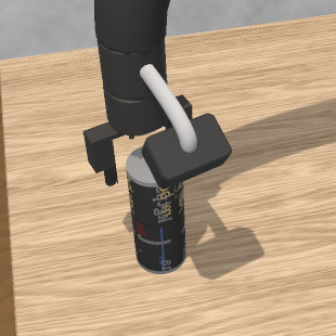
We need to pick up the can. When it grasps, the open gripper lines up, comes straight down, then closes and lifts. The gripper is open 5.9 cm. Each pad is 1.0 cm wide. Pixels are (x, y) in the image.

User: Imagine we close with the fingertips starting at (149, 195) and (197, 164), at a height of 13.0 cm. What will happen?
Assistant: It slips out as the fingers close.
